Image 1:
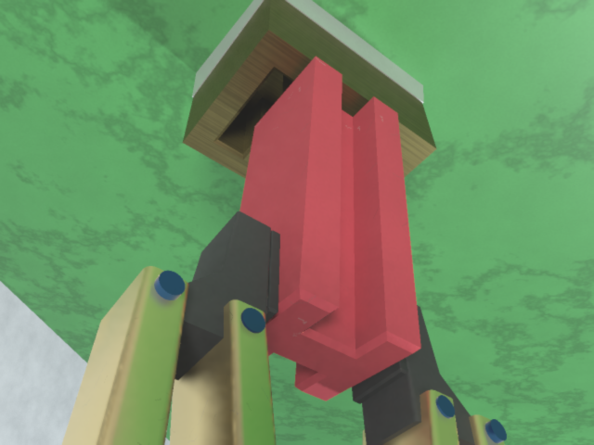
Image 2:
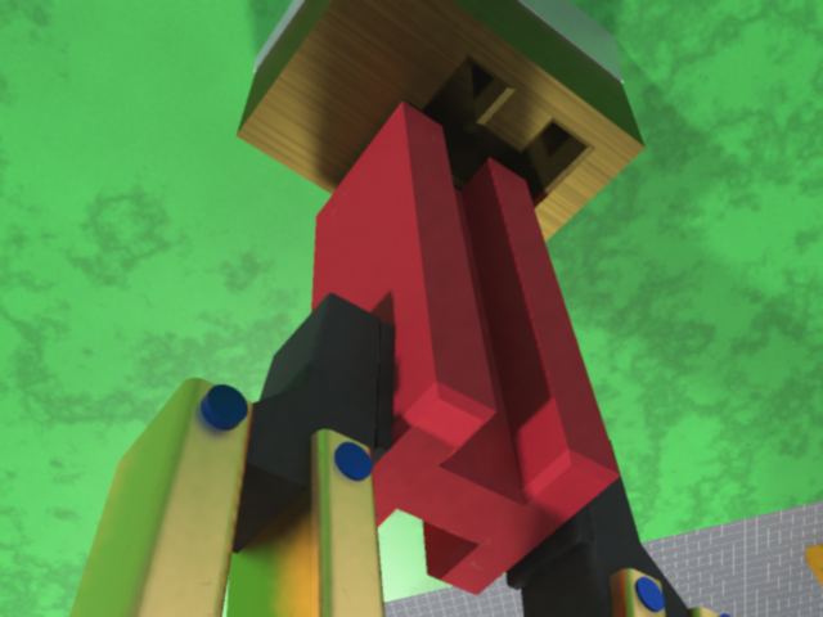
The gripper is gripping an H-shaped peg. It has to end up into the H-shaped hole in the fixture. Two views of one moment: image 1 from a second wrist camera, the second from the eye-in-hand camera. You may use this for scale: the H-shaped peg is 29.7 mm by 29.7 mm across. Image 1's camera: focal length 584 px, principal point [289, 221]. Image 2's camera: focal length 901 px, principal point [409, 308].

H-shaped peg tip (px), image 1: [325, 117]
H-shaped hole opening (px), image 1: [285, 133]
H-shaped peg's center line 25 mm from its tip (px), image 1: [322, 174]
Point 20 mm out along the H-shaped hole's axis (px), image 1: [285, 174]
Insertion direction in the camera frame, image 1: [0.00, -0.68, 0.73]
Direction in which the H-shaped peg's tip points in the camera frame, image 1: [0.07, -0.72, 0.69]
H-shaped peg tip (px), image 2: [419, 195]
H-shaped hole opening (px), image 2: [479, 162]
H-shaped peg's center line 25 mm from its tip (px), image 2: [428, 266]
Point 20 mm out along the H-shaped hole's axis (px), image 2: [485, 221]
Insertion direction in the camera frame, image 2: [0.01, -0.65, 0.76]
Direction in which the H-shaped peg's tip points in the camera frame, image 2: [-0.06, -0.60, 0.80]
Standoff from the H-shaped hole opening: 2 mm
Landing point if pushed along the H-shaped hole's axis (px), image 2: [419, 191]
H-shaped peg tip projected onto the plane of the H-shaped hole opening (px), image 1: [324, 114]
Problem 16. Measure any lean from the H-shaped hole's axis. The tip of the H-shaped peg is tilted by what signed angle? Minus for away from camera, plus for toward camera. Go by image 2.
-3°
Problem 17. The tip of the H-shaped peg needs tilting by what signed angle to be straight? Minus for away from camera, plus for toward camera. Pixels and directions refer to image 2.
+3°
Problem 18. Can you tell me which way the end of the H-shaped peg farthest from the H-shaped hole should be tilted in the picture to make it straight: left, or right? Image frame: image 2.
Left
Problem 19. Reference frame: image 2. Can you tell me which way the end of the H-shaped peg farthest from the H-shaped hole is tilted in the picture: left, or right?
Right
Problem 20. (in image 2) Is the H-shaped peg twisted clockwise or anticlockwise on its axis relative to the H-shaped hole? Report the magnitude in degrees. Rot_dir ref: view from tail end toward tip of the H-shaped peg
1 degree anticlockwise
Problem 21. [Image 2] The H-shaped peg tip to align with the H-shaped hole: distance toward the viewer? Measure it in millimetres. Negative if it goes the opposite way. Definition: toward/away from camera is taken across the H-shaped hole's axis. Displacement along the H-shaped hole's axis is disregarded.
+6
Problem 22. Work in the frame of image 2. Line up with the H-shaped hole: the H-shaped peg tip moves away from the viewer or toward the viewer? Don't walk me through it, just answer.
Toward
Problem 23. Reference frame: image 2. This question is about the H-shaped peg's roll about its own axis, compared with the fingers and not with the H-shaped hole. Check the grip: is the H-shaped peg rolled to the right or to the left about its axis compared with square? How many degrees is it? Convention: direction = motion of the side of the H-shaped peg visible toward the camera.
0 degrees
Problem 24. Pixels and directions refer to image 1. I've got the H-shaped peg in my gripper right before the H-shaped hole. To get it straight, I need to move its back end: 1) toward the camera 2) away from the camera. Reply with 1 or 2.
1
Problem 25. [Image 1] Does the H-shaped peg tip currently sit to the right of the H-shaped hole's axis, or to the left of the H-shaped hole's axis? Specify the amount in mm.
12 mm right
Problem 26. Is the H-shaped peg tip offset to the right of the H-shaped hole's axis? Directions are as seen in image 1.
Yes
